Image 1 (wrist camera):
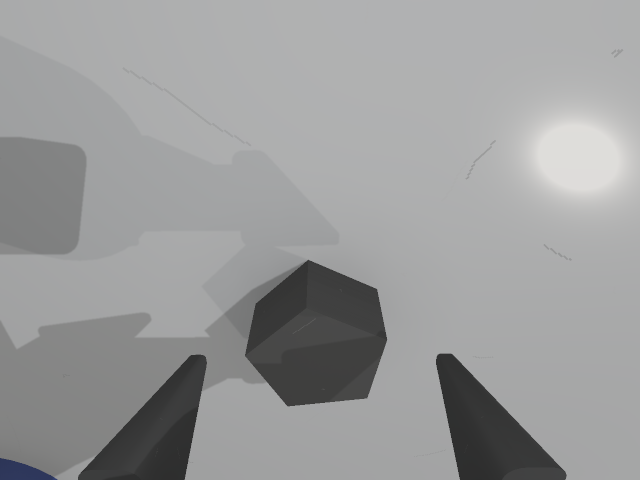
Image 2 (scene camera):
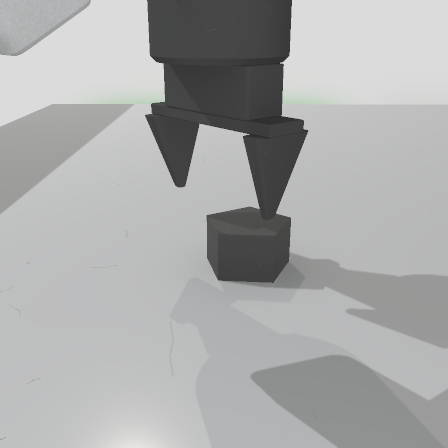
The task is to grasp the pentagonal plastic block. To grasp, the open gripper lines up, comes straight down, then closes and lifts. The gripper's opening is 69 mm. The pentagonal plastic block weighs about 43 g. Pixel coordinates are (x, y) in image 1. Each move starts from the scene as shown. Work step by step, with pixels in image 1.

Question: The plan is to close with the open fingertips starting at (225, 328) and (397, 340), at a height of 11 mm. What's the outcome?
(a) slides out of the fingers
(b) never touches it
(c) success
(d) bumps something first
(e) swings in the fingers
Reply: Way in: clear.
The fingers overlap it by 17 mm from their tips.
Width at the pads: 48 mm
Once gripped, the pads press on it head-on.
Weight: about 43 g
Center of mass: (318, 335), 4 mm horizontally from the middle of where it's gripped
The pads can hold that.
Answer: c

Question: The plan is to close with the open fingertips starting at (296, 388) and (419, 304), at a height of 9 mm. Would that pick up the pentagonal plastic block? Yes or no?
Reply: Way in: clear.
The fingers overlap it by 20 mm from their tips.
They meet a corner or a slope.
That's too steep for friction to hold.
Answer: No

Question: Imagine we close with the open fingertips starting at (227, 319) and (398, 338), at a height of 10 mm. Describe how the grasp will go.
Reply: Way in: clear.
The fingers overlap it by 18 mm from their tips.
Width at the pads: 47 mm
Once gripped, the pads press on it head-on.
Weight: about 43 g
Center of mass: (318, 335), 4 mm horizontally from the middle of where it's gripped
The pads can hold that.
Answer: It's held firmly, and lifts cleanly.

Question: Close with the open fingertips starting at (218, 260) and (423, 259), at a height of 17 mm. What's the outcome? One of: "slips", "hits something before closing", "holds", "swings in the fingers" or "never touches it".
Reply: Way in: clear.
Between the pads: nothing. They close 8 mm to the side of it.
Answer: never touches it

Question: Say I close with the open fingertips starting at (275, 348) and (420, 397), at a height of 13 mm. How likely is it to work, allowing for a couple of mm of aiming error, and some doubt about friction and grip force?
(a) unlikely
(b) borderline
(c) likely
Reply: Way in: a finger hits the pentagonal plastic block at (266, 372).
Answer: a
